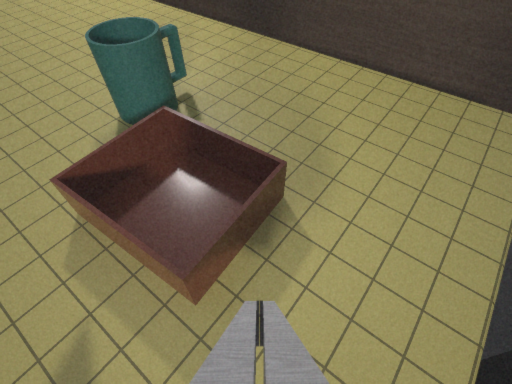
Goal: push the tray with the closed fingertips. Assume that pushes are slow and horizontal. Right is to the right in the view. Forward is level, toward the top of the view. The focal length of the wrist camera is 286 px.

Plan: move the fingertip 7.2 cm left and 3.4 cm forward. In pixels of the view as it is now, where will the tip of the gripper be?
[151, 261]

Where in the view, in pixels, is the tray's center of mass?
[178, 194]

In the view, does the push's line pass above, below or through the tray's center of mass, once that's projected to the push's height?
Below it

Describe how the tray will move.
It slides, and turns clockwise by about 15° (seen from above).

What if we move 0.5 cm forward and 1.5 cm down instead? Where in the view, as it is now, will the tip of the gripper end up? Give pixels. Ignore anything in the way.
[259, 314]

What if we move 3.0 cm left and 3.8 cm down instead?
[215, 331]

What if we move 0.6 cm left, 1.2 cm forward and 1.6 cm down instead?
[251, 303]

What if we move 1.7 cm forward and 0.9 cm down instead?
[259, 291]

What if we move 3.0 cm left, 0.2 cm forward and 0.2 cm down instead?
[209, 313]
